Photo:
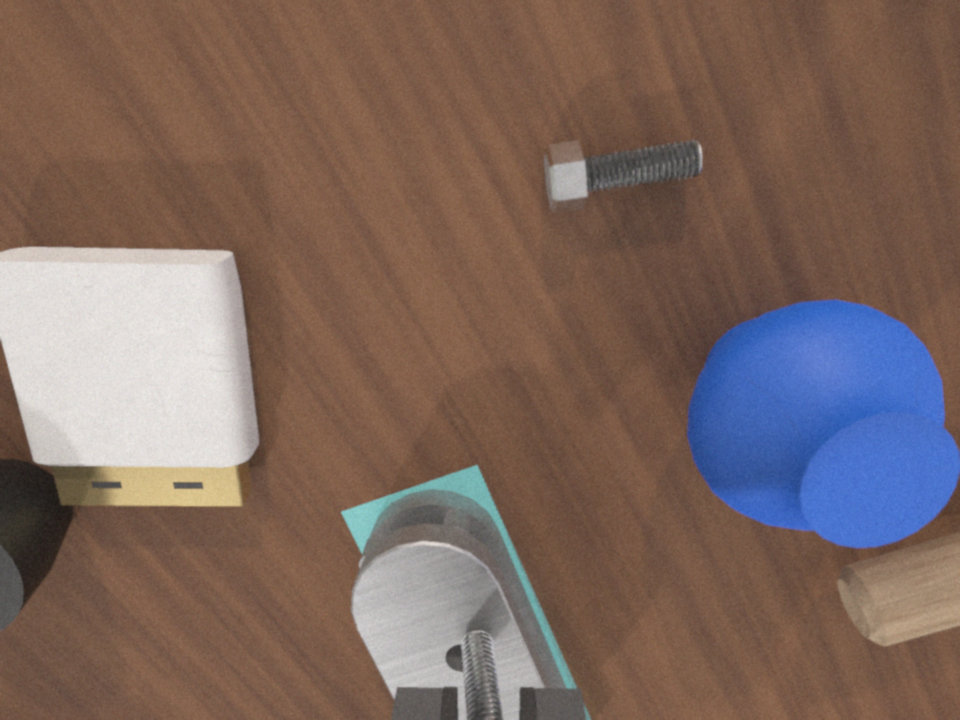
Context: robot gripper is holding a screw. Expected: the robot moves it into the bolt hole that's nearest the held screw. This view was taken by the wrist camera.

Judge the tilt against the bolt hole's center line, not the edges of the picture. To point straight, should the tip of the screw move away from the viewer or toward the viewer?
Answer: away
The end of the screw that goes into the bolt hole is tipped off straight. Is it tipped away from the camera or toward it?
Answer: toward
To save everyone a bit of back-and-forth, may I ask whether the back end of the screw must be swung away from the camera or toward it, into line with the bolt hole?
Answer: Toward
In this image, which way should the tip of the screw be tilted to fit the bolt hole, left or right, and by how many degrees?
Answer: Right, 6.5 degrees
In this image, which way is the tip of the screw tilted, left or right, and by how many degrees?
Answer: Left, 6.5 degrees
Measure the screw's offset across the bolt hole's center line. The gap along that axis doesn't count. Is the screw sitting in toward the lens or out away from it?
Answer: in
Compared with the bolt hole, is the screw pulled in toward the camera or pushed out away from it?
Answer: Pulled in
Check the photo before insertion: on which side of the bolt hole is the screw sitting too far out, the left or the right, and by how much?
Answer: The right, 3 mm
